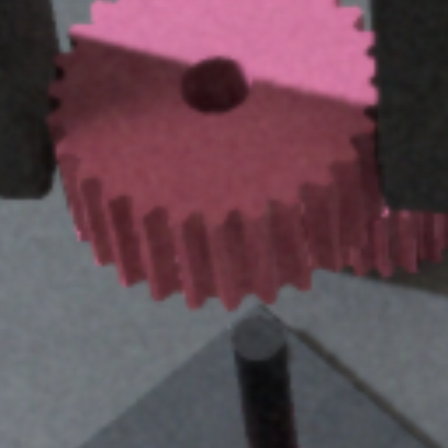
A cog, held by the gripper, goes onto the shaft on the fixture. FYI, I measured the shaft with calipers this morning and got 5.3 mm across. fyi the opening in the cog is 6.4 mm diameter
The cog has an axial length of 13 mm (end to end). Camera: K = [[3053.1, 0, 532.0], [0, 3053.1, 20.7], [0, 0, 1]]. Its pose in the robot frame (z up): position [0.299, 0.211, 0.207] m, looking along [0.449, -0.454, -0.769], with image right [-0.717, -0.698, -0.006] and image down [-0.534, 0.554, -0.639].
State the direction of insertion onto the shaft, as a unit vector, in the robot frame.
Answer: [0.00, 0.00, -1.00]
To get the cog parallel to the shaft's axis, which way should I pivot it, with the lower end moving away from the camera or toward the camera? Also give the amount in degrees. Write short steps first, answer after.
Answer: If it were straight, the cog would be seen about 37° from end-on
It's seen about 36° from end-on
Its top leans 37 - 36 = 1° toward the camera, so its lower end points away from the camera
So: toward, 1 degree
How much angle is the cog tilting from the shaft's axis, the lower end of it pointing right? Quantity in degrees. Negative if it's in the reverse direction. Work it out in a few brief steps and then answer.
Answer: Lower end at (230, 173)
10 mm back along its center line: (219, 107)
If it were straight, that would be at (221, 105)
The difference has a component of 1.8 px left
At about 11.31 px/mm, that's 1.8 / 11.31 = 0.2 mm
Its top leans asin(0.2 / 10) = 1° that way, so its lower end points right
So: 1
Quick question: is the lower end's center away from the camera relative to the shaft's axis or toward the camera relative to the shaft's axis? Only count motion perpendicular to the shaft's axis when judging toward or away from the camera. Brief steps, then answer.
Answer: Lower end at (230, 173), shaft at (258, 337)
Gap along the axis ≈ 30.4 mm
Pushed straight on, it lands at (255, 357)
Its miss has a component of 19.0 px toward the camera
Scale that way ≈ 8.38 px/mm
Offset = 19.0 / 8.38 = 2.3 mm
So: toward
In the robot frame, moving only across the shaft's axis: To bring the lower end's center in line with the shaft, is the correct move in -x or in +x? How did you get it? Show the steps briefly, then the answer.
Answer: Move right ≈ 0.5 mm, along [-0.59, -0.81, 0.00]
Move away from the camera ≈ 2.3 mm, along [0.81, -0.59, 0.00]
x: 0.5 × -0.59 + 2.3 × 0.81 = 1.6 mm
So: +x
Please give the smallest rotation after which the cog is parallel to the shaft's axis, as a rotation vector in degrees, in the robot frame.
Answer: [1, 0, 0]
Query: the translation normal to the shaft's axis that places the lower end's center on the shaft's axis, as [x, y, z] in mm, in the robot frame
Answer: [1.5, -1.8, 0.0]
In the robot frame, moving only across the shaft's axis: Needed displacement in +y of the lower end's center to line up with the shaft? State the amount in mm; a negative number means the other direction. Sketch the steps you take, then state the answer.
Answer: Move right ≈ 0.5 mm, along [-0.59, -0.81, 0.00]
Move away from the camera ≈ 2.3 mm, along [0.81, -0.59, 0.00]
y: 0.5 × -0.81 + 2.3 × -0.59 = -1.8 mm
So: -1.8
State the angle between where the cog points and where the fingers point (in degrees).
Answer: 2 degrees
